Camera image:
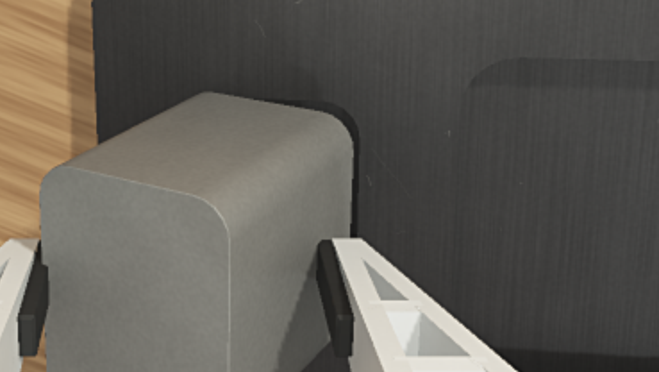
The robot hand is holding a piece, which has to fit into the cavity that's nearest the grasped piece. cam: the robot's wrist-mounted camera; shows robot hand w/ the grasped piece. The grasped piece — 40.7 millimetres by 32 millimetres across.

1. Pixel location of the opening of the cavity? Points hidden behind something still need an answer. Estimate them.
[261, 213]
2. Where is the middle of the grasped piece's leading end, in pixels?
[264, 214]
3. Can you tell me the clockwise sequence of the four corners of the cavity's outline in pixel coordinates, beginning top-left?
[164, 95], [360, 102], [355, 328], [169, 316]
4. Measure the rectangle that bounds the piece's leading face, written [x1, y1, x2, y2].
[184, 86, 355, 344]
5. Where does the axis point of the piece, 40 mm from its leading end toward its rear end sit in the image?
[135, 310]
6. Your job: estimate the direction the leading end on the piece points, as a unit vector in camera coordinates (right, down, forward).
[0.52, -0.24, 0.82]
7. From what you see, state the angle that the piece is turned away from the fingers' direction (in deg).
31 degrees
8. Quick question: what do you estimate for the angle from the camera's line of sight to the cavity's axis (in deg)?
24 degrees
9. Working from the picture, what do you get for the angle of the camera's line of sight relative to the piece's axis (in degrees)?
35 degrees
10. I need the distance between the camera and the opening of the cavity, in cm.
20.8 cm
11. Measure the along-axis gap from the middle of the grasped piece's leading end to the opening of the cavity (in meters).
0.0061 m
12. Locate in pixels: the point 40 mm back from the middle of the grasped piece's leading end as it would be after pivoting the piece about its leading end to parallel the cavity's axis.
[234, 326]
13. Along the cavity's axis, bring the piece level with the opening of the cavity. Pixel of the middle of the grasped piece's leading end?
[267, 200]
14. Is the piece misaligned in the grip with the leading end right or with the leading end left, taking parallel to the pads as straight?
right
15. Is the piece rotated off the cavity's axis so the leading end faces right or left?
right
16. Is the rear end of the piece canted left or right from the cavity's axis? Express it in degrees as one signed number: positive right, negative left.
-21
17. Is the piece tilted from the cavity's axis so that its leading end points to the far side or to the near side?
near side
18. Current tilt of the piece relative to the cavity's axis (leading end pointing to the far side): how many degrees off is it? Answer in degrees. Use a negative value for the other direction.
-5
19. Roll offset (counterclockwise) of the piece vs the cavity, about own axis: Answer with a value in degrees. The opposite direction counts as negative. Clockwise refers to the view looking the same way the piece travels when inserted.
-1
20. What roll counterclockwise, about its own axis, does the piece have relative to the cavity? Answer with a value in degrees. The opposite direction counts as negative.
-1
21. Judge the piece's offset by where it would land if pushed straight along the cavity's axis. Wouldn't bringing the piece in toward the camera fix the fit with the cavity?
No
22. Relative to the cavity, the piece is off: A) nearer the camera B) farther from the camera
A
